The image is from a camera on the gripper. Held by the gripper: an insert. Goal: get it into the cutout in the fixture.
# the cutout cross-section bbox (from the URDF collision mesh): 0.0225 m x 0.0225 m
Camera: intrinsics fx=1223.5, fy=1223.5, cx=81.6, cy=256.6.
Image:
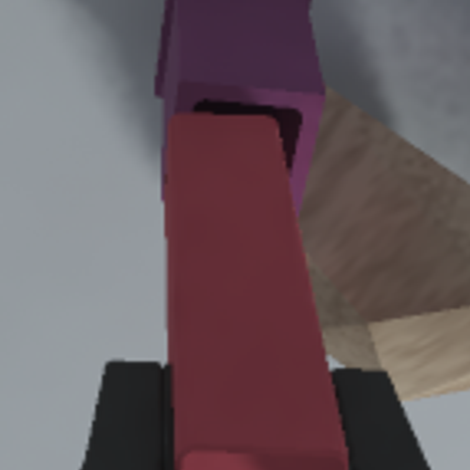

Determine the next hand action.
Tilt the insert's tail end 6.1° away from the camera, pivoting on its leading end. Roll it 4.5° clockwise, as seen from its tail end. Move the insert 5 mm right and 2 mm toward the camera. Then push it straight in.
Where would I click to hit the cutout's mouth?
(240, 150)
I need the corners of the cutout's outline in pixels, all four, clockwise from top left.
(194, 97), (304, 109), (284, 200), (179, 190)
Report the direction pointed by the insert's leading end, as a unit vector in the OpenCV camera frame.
[0.05, -0.50, 0.86]
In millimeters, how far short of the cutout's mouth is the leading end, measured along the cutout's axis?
1 mm
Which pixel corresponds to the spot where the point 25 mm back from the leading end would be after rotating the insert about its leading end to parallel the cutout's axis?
(223, 231)
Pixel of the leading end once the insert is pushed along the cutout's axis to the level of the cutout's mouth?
(219, 159)
